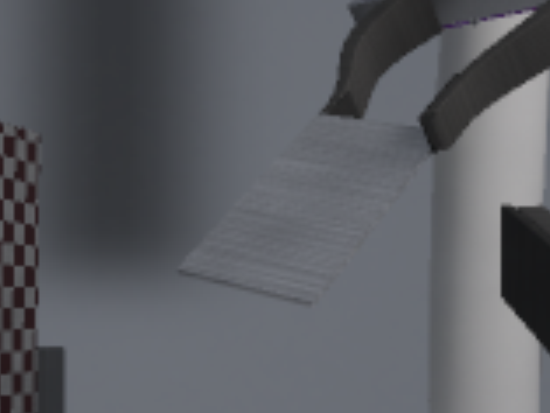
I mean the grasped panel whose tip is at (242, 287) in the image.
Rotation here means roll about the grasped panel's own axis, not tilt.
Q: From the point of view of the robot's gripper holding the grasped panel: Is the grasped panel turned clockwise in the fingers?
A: no
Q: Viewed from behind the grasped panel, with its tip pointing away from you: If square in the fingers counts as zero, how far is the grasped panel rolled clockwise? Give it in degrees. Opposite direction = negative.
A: -16
